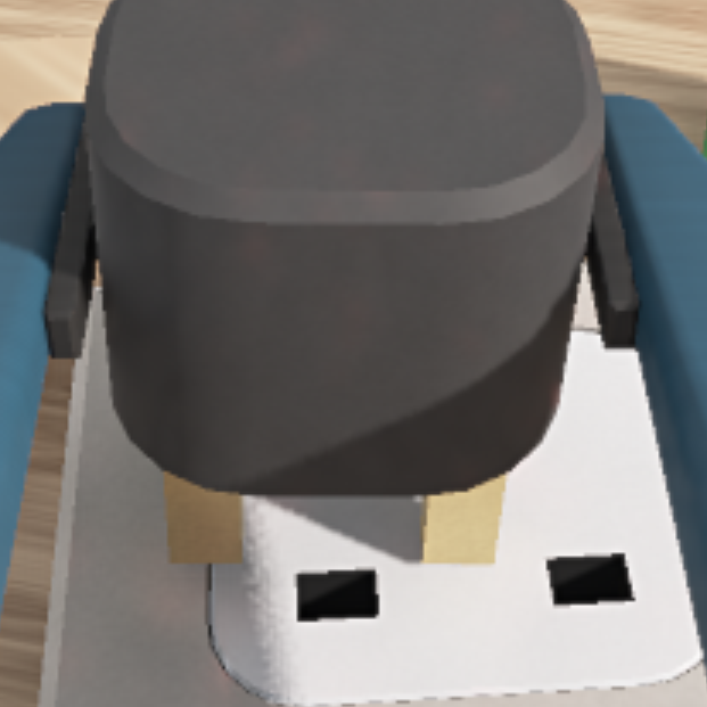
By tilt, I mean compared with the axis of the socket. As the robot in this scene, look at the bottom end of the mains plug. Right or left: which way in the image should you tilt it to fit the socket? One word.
right

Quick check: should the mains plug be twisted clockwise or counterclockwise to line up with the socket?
counterclockwise

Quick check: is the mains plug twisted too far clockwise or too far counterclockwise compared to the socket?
clockwise

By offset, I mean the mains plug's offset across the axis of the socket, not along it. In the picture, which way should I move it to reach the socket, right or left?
right

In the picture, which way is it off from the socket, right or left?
left

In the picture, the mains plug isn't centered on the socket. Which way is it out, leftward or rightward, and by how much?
Leftward, 11.1 mm

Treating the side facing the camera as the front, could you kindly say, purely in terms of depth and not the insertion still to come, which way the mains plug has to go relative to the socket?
Toward the front

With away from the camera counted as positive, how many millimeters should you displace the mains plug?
-3.3 mm
